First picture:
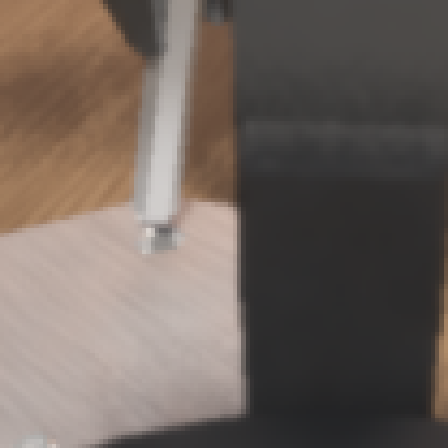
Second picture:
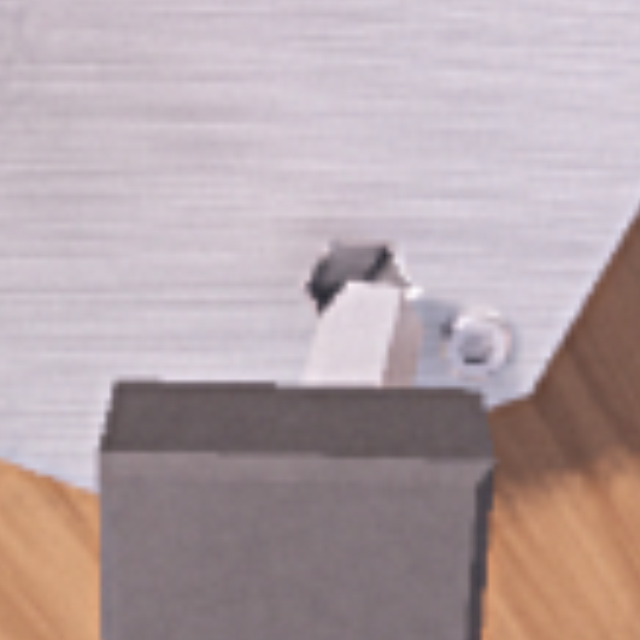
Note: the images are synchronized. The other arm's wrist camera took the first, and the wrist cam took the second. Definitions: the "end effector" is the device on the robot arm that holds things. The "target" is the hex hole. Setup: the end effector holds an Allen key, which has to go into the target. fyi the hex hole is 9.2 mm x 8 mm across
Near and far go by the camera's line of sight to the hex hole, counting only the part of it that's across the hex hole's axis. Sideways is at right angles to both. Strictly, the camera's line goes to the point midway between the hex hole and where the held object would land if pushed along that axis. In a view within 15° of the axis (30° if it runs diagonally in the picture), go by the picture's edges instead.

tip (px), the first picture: [154, 211]
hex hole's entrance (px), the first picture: [160, 240]
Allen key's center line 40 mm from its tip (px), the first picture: [176, 22]
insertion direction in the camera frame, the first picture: [0.10, 0.85, 0.52]
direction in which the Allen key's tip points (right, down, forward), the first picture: [-0.22, 0.76, 0.61]
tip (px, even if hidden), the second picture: [373, 320]
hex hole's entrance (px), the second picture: [359, 288]
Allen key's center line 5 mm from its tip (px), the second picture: [365, 352]
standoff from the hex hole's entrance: 6.3 mm
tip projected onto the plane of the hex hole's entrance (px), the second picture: [359, 289]
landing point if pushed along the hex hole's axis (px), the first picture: [161, 239]
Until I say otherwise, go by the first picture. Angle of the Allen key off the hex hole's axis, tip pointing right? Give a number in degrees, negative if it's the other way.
-16
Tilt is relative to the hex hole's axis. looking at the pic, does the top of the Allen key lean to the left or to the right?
right
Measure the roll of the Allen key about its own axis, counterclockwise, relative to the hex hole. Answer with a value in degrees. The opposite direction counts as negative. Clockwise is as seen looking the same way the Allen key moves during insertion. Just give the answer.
2
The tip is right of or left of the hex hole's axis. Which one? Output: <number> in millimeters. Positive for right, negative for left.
0.1
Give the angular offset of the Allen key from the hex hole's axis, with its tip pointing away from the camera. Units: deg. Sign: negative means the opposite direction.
12
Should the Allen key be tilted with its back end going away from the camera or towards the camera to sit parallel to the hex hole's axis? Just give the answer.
away
